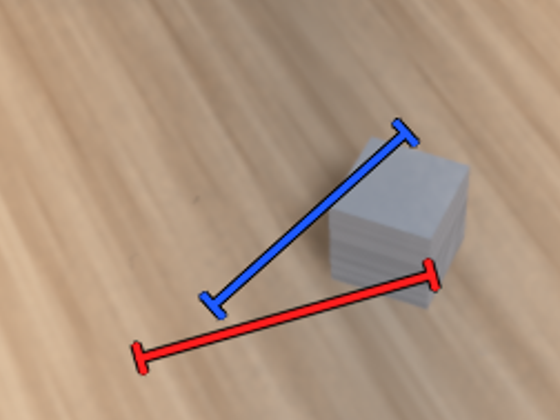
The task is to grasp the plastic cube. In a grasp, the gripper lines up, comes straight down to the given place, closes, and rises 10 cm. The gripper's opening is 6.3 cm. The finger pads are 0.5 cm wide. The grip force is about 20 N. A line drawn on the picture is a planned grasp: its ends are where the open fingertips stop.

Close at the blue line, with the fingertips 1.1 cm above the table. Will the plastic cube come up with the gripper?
No.
